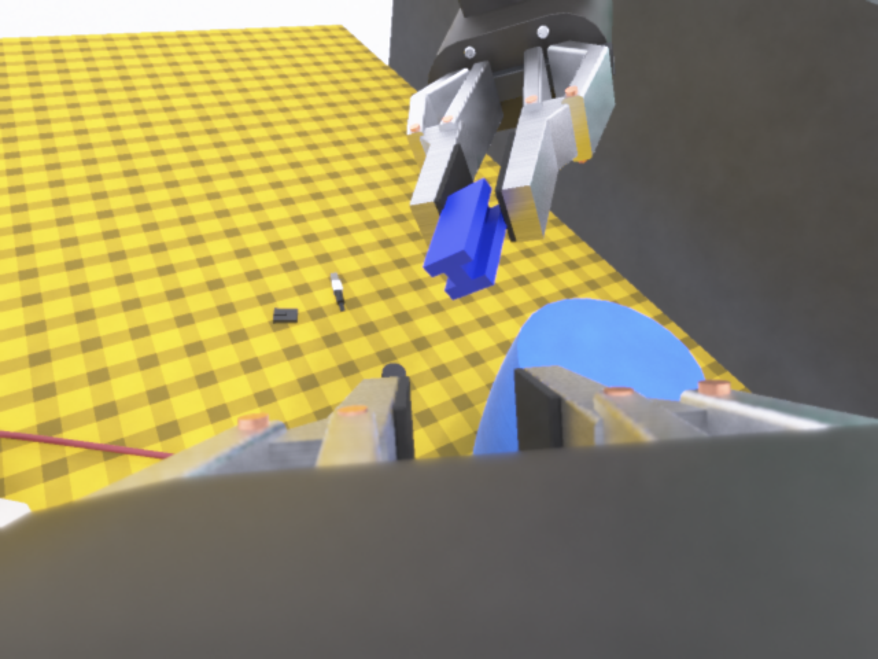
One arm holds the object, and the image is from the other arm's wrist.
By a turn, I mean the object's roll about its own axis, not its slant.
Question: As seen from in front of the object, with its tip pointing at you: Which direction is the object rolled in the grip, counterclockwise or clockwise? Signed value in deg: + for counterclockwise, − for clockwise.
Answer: 18
